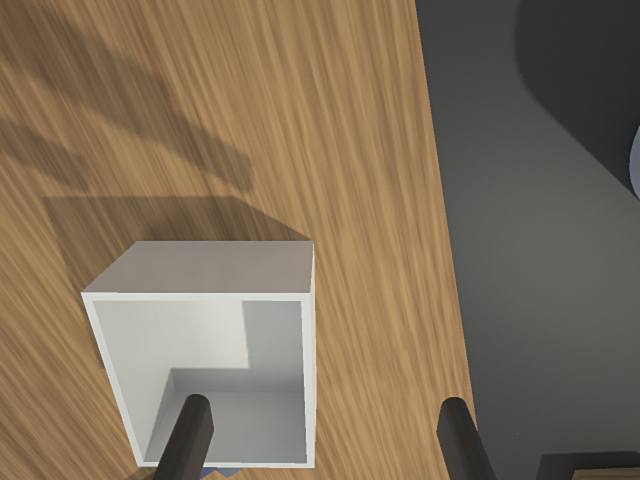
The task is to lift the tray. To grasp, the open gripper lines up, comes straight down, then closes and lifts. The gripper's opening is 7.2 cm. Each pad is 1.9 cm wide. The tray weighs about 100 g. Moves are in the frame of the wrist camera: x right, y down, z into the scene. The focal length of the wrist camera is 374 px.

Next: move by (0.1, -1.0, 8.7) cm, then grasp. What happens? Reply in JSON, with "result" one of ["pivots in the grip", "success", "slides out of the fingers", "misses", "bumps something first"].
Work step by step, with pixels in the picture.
Open fingertips: (258, 323) and (389, 324)
Their height above the table: 1.9 cm
Way in: clear.
The fingers overlap it by 3.3 cm from their tips.
Width at the pads: 0.3 cm
Once gripped, the pads press on it head-on.
Weight: about 100 g
Center of mass: (228, 346), 5.0 cm horizontally from the middle of where it's gripped
The pads can hold that.
Answer: {"result": "success"}

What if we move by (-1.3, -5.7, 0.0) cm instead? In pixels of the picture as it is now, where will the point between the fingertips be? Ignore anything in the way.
(284, 238)

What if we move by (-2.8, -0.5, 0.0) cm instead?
(238, 398)

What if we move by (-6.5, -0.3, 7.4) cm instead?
(197, 343)

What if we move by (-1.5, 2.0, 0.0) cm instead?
(277, 477)

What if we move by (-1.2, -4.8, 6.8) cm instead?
(298, 257)

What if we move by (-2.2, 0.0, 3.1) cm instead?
(268, 379)

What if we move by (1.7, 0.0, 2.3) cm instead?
(368, 387)
